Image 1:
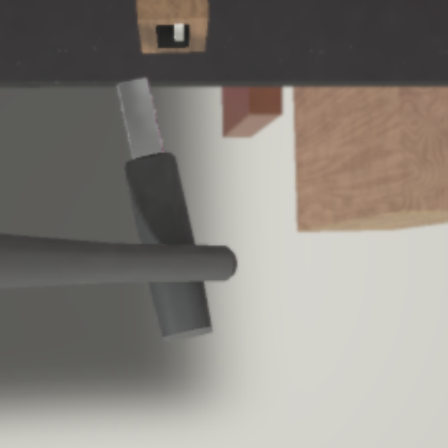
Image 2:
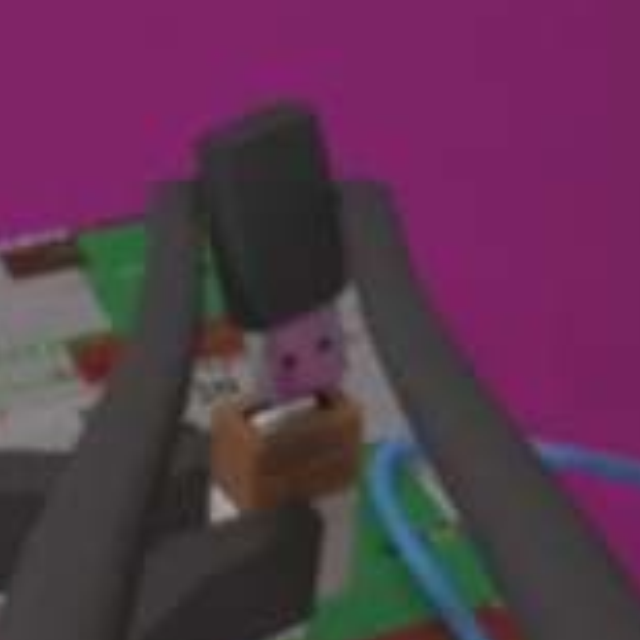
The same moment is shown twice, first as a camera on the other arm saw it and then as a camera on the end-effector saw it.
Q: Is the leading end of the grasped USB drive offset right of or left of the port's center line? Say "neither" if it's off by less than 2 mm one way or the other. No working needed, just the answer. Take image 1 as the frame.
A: Left
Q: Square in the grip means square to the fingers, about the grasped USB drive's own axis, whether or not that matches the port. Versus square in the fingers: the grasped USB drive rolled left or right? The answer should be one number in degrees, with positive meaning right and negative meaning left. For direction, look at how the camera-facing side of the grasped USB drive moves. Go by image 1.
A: -31
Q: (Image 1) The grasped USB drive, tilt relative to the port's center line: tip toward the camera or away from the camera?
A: Away
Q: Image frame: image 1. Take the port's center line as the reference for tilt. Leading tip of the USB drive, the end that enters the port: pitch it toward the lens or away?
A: Toward the lens
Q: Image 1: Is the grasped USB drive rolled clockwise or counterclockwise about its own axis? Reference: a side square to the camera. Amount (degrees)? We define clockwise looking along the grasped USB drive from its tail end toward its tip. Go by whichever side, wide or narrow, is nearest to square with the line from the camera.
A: Counterclockwise, 2 deg
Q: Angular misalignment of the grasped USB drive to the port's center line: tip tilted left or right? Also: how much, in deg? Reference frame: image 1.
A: Left, 11 deg
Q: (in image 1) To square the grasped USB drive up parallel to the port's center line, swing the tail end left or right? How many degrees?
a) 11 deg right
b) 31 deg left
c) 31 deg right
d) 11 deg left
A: d
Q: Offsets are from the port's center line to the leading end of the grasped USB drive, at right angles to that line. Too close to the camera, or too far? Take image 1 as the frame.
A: Too close.
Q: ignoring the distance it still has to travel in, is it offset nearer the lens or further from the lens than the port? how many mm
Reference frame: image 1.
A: nearer the lens, 2.0 mm
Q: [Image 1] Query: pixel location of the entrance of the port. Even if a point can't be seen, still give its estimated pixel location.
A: (173, 36)
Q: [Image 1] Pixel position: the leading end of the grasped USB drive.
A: (135, 93)
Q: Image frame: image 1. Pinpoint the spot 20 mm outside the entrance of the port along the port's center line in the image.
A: (176, 166)
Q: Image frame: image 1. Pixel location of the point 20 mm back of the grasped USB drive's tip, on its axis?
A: (163, 220)
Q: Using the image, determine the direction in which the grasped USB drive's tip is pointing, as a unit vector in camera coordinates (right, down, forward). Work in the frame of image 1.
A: [-0.21, -0.96, 0.16]
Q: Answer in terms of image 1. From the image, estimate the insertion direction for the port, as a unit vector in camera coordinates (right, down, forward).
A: [-0.02, -1.00, 0.04]
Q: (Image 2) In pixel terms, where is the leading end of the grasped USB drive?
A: (303, 384)
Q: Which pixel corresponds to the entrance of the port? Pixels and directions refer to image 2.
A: (288, 409)
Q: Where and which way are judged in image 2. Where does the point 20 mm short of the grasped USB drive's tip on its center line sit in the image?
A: (278, 248)
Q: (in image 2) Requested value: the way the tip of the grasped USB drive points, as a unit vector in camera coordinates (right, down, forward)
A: [0.21, 0.92, 0.32]
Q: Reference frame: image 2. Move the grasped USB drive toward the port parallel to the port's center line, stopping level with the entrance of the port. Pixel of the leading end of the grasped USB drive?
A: (300, 439)
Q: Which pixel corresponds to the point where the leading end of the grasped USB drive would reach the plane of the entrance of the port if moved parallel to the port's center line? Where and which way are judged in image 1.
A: (134, 33)
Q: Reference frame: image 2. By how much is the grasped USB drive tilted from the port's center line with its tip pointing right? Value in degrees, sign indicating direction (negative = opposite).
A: +12
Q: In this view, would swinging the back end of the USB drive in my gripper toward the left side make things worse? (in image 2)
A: Yes
